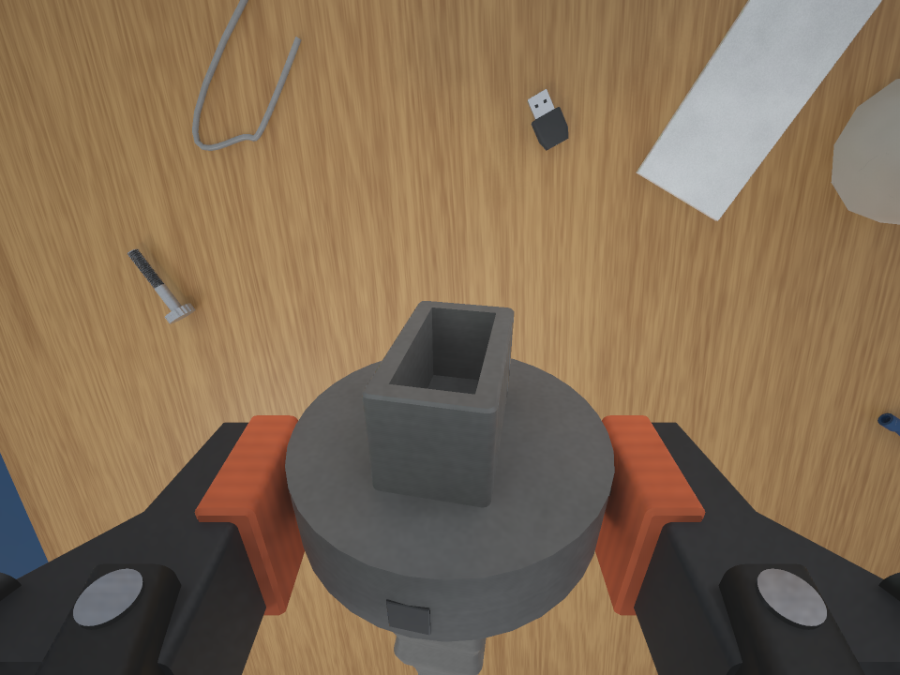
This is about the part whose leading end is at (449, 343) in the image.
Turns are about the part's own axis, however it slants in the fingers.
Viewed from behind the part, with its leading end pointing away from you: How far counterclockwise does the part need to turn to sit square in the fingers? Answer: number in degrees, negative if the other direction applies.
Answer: -11
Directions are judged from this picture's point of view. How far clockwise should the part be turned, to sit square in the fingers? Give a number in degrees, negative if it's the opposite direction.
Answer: -11
